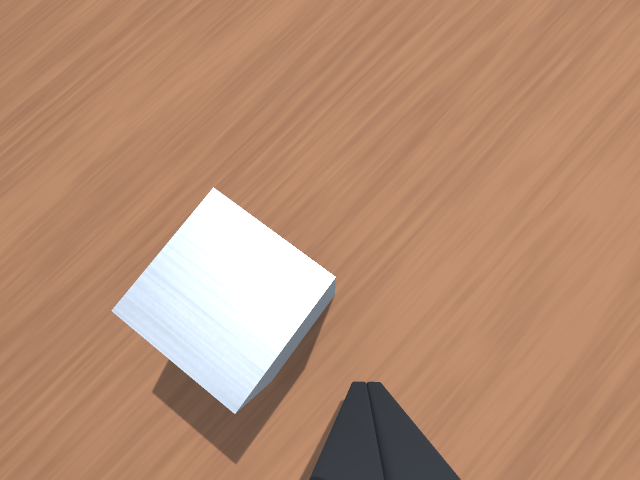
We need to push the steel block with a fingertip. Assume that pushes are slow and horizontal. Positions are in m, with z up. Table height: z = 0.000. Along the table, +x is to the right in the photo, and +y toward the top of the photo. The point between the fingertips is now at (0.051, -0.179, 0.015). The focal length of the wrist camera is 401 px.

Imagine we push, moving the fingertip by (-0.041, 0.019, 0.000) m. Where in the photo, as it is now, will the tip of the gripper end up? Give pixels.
(239, 328)

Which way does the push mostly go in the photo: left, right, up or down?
left

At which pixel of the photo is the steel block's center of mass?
(247, 301)

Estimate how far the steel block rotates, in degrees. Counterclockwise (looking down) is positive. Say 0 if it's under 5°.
-36

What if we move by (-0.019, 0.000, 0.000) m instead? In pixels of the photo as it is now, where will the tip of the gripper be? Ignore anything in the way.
(306, 389)
